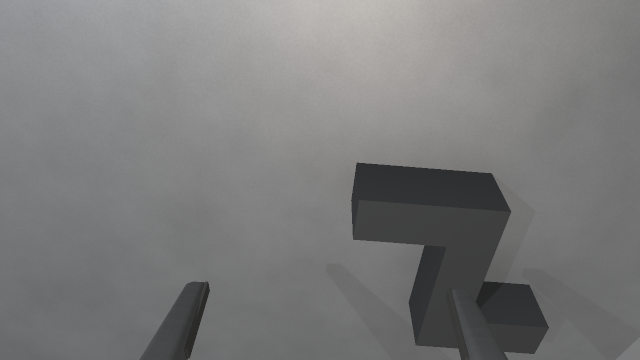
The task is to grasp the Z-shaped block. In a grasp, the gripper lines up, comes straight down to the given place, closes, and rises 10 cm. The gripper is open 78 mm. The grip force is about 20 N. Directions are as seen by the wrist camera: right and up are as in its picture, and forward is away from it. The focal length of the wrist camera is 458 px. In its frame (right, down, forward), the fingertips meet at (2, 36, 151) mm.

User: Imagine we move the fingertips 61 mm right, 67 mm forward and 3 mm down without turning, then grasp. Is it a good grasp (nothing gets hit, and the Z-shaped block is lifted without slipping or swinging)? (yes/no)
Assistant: yes

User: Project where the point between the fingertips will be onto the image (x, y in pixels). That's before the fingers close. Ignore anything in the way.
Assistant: (452, 261)

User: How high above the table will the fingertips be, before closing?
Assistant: 11 mm

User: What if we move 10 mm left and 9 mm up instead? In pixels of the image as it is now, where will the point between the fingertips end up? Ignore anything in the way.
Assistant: (296, 262)

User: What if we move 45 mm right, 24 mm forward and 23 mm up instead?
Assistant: (443, 214)

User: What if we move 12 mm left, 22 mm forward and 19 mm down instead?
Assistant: (295, 324)

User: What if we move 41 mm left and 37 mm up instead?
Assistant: (202, 177)

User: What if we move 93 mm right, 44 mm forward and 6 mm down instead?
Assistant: (543, 278)

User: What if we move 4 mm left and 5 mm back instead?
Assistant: (314, 292)
